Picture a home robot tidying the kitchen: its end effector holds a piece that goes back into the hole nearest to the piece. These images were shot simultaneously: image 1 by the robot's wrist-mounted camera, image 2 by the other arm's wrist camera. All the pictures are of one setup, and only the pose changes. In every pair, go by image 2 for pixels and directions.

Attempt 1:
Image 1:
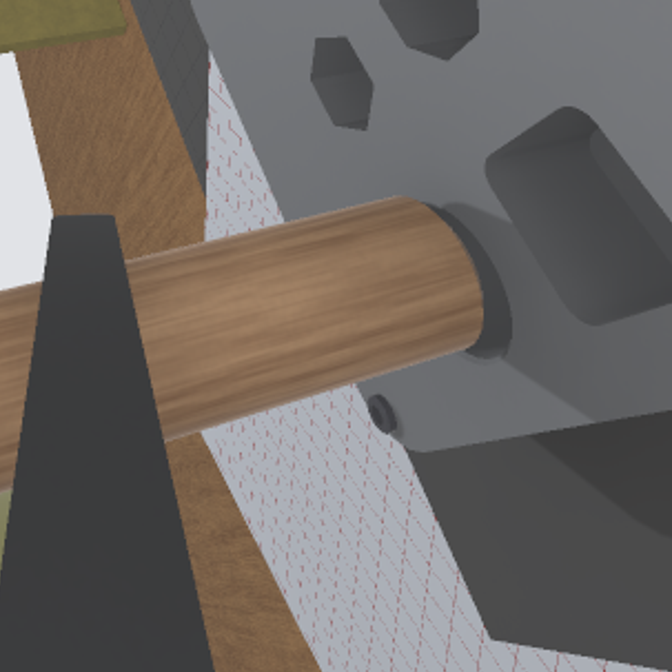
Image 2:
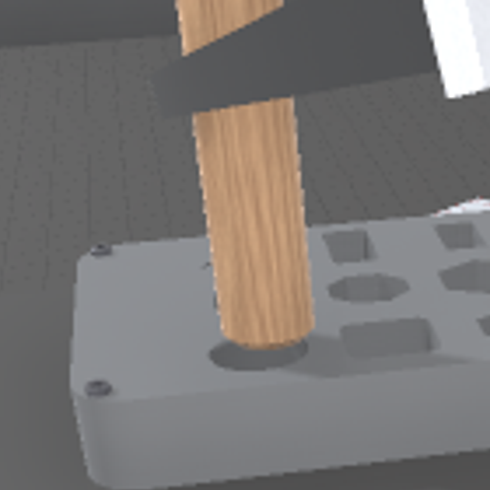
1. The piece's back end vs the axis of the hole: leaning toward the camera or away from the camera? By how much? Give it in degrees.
0°
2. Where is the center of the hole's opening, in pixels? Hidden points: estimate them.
(258, 351)
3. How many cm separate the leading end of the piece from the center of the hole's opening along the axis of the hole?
0.23 cm

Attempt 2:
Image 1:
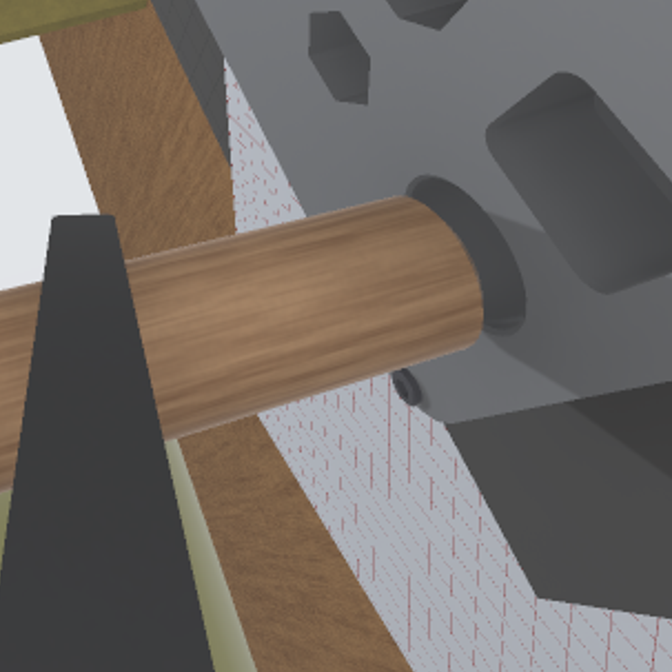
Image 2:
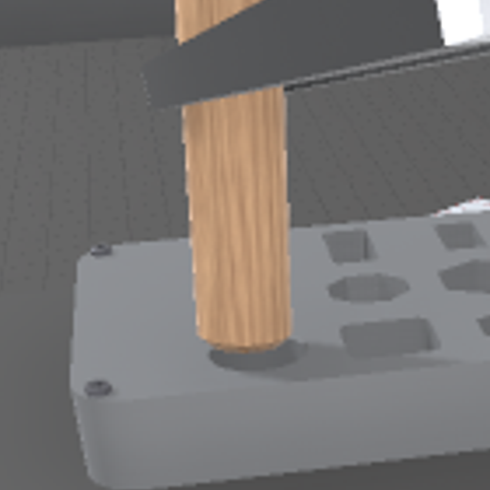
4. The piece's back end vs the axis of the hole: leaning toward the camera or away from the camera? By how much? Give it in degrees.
4° away
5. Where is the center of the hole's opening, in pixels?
(258, 351)
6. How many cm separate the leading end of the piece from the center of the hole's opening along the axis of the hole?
0.25 cm
